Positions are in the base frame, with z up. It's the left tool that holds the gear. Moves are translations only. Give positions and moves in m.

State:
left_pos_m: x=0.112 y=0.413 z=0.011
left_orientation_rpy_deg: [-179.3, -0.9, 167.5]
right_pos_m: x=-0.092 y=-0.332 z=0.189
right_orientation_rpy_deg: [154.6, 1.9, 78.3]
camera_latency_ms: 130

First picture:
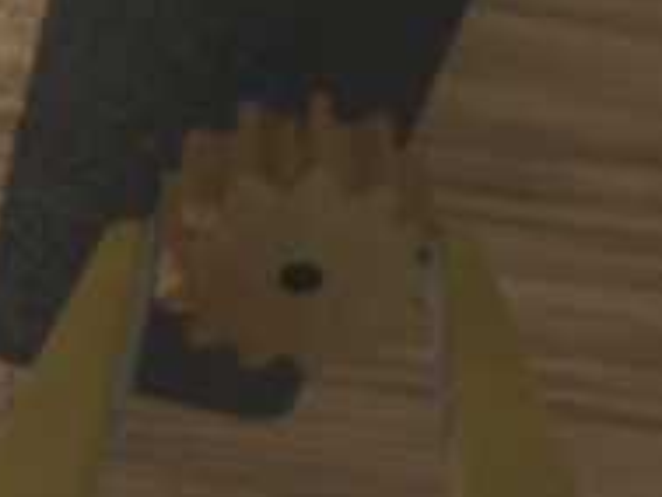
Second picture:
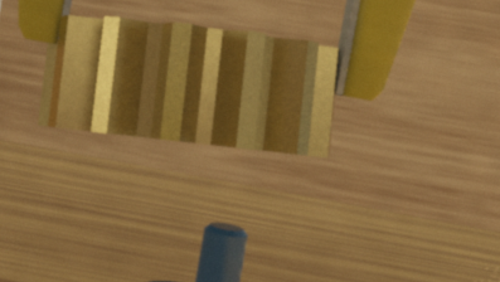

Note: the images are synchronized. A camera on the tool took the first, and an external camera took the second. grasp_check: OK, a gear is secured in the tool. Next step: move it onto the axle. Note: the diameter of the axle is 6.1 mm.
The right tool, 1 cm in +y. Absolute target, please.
x=-0.092 y=-0.322 z=0.189

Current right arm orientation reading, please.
[154.6, 1.9, 78.3]
